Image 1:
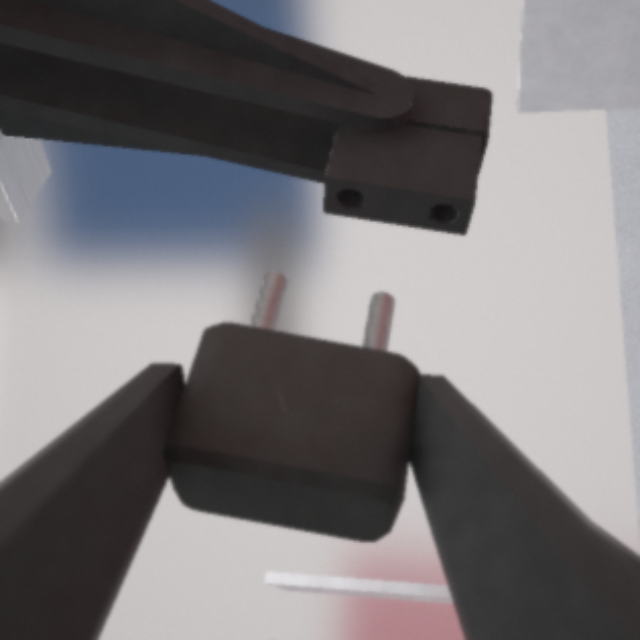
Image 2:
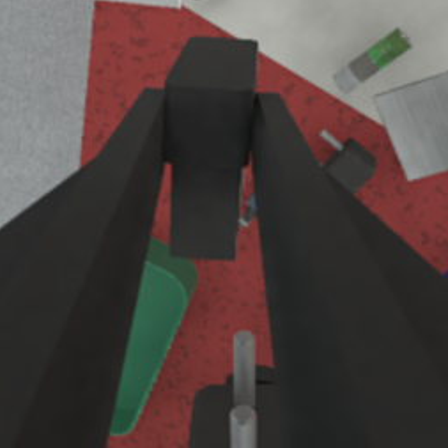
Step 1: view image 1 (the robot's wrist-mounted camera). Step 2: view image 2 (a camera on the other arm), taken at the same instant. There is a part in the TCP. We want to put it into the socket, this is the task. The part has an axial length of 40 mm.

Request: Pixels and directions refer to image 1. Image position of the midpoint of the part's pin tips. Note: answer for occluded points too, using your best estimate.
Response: (330, 287)
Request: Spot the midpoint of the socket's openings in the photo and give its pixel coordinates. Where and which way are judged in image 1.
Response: (397, 207)
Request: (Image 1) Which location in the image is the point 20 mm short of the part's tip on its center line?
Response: (307, 386)
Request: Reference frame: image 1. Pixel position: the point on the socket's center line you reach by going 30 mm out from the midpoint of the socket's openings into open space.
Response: (375, 332)
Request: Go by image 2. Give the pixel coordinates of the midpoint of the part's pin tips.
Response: (243, 371)
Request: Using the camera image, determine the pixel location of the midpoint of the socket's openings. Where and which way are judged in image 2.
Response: (210, 213)
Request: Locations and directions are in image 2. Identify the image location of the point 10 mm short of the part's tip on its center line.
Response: (243, 415)
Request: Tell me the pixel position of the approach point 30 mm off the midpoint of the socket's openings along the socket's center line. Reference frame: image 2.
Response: (205, 346)
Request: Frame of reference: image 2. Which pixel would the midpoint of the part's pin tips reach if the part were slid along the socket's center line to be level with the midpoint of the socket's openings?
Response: (251, 242)
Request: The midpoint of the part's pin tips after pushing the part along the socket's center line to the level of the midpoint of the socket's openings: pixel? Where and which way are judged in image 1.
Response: (355, 172)
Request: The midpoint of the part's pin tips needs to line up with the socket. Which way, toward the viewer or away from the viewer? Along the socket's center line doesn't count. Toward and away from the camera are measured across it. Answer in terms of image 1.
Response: Away
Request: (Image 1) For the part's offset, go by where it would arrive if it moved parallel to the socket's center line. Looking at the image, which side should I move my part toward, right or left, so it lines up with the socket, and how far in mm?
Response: Right, 9.5 mm
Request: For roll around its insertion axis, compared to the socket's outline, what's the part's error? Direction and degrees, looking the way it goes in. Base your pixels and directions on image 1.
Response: Clockwise 2.1°
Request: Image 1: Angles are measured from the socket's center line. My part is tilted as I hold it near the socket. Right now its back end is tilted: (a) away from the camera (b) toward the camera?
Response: b
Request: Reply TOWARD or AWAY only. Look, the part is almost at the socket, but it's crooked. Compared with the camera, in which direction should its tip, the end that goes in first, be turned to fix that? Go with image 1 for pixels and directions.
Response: TOWARD
